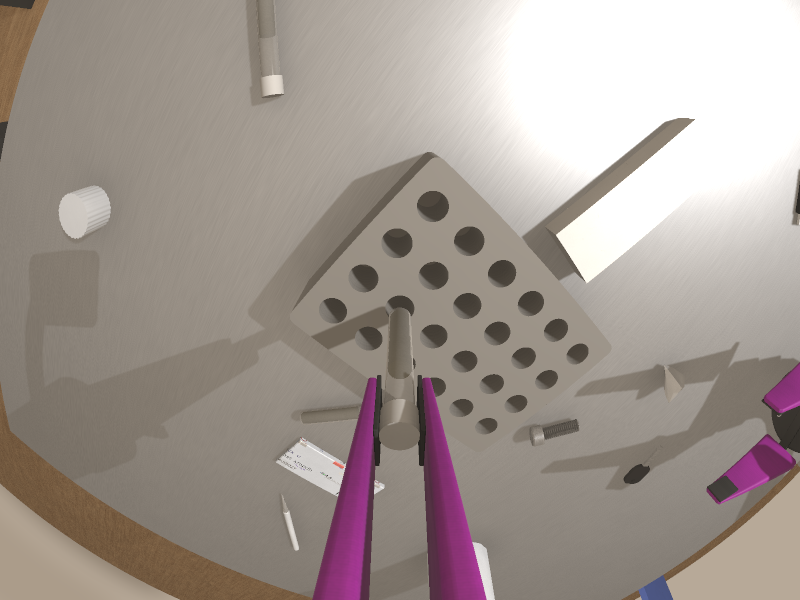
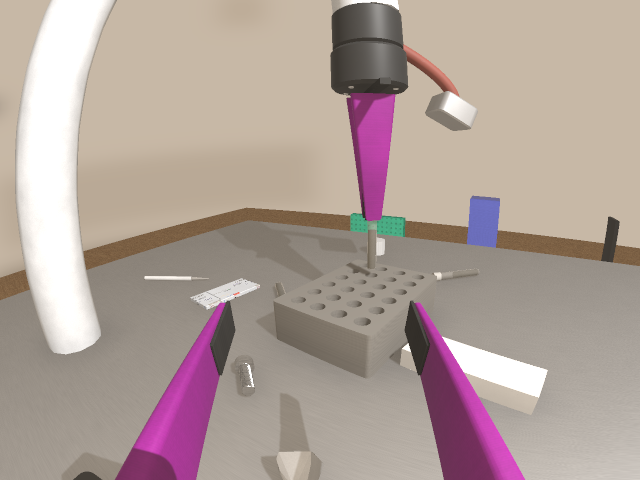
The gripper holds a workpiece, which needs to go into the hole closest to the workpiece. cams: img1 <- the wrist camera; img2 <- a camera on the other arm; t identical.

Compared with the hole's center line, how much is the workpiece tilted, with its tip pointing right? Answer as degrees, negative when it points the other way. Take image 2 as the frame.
0

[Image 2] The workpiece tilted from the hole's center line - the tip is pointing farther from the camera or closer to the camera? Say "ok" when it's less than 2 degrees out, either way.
ok
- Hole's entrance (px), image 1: (399, 308)
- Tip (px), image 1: (399, 316)
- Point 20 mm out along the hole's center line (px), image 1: (399, 330)
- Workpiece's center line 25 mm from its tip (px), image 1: (399, 346)
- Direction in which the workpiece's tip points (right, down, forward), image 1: [0.00, -0.43, 0.90]
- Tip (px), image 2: (371, 268)
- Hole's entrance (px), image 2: (371, 275)
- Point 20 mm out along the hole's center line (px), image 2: (371, 257)
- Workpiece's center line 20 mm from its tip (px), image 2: (371, 250)
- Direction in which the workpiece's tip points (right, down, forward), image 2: [0.02, 0.97, 0.26]
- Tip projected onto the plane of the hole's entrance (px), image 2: (371, 275)
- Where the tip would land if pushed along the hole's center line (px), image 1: (399, 308)

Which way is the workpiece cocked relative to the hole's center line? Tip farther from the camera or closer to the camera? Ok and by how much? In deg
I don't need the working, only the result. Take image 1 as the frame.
0 degrees
